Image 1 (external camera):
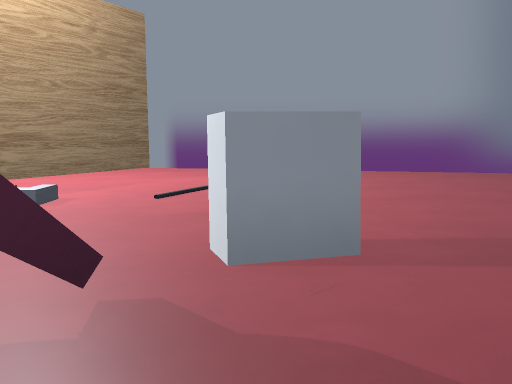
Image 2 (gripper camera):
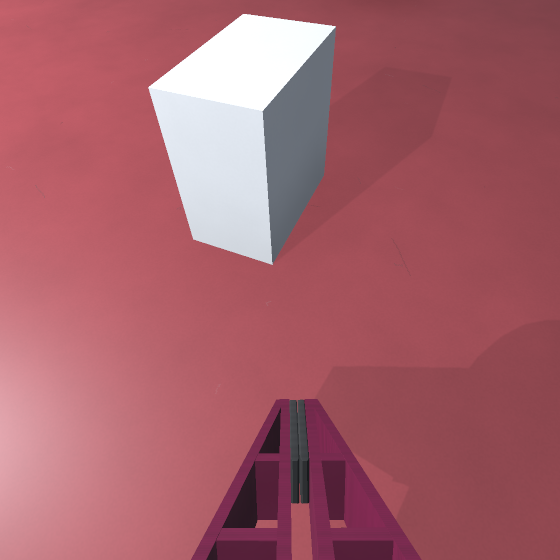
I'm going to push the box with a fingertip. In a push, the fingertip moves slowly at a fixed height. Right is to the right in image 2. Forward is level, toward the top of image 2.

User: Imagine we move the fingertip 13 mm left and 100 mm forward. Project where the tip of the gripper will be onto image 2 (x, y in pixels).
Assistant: [262, 194]

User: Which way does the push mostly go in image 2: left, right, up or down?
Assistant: up

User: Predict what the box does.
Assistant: It slides along with almost no turn.
